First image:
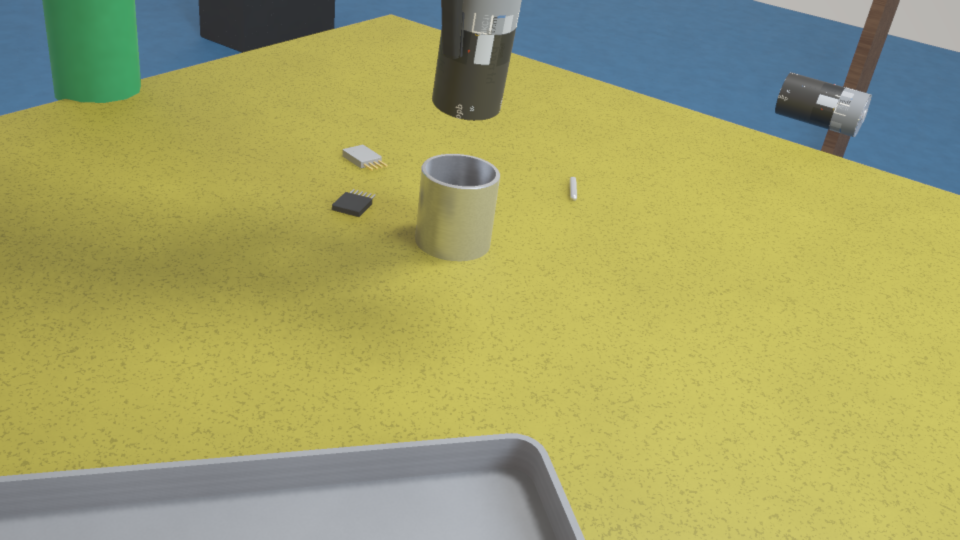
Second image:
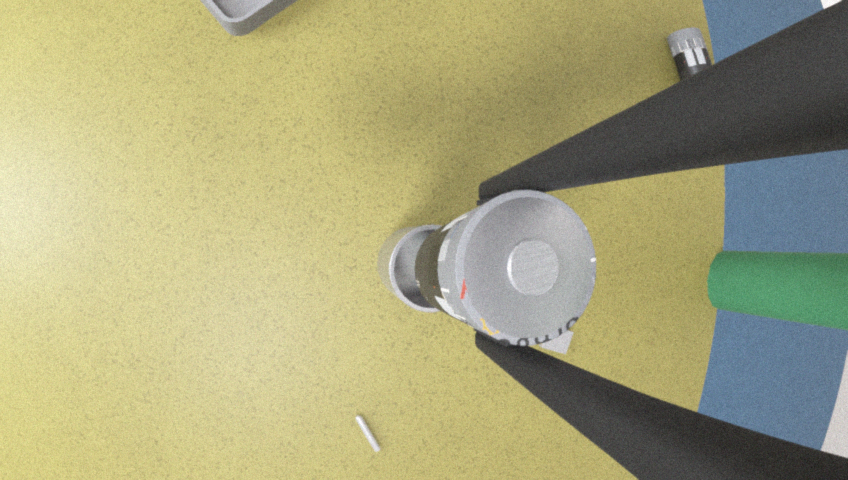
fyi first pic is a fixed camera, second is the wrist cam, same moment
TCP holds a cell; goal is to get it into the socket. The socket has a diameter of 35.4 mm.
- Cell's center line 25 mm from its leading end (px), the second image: [481, 268]
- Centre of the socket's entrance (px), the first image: [460, 170]
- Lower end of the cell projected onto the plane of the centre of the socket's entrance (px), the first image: [458, 172]
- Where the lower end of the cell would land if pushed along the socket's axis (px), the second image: [433, 262]
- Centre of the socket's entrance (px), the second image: [433, 269]
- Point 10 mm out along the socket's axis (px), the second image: [439, 270]
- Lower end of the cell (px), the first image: [466, 103]
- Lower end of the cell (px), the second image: [460, 269]
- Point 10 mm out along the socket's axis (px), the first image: [463, 151]
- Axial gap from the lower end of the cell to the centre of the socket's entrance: 35.9 mm
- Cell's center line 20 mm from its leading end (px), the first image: [472, 65]
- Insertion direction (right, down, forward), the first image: [-0.11, 0.85, 0.52]
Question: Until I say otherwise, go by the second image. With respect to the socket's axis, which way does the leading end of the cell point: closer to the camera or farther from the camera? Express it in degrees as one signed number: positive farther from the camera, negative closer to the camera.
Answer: 6
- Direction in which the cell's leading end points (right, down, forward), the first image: [-0.15, 0.78, 0.61]
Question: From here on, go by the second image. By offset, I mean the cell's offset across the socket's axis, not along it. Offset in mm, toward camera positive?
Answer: 0.8 mm
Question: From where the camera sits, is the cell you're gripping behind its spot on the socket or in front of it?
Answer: In front
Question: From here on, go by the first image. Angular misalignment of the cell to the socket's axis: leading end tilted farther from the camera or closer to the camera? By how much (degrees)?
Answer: 7 degrees farther
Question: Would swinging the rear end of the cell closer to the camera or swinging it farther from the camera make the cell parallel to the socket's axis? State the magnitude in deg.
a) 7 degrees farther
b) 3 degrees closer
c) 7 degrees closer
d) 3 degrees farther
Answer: a
